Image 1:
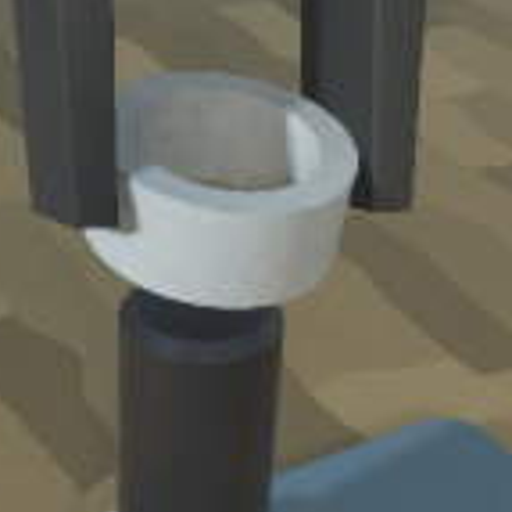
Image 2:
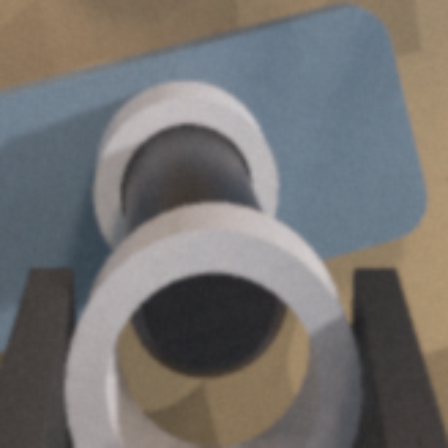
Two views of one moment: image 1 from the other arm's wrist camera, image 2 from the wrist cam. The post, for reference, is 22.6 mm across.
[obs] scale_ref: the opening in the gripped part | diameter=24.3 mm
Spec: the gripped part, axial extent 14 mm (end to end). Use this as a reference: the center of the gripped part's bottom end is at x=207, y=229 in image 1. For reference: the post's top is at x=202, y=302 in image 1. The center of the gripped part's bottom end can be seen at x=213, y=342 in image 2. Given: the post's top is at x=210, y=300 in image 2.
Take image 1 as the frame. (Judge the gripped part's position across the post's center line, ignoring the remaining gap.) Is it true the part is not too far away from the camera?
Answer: No

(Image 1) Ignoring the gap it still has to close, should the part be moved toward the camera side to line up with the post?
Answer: Yes

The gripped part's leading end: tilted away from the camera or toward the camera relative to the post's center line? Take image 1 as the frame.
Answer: away

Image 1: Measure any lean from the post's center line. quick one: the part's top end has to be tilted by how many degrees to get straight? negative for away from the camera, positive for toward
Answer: -4°

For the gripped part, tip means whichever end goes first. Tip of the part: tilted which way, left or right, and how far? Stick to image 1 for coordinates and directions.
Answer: 7° to the left

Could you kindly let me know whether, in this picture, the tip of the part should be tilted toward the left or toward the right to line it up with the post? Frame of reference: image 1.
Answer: The tip should be tilted toward the right.
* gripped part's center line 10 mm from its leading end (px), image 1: x=220, y=165
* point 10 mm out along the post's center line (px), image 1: x=205, y=238
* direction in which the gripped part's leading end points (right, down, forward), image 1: [-0.10, 0.80, 0.59]
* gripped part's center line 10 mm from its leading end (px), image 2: x=213, y=371
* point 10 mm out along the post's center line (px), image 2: x=217, y=333
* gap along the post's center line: 10.9 mm
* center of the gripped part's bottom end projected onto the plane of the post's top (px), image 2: x=206, y=305
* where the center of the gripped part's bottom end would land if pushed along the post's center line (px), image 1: x=204, y=299
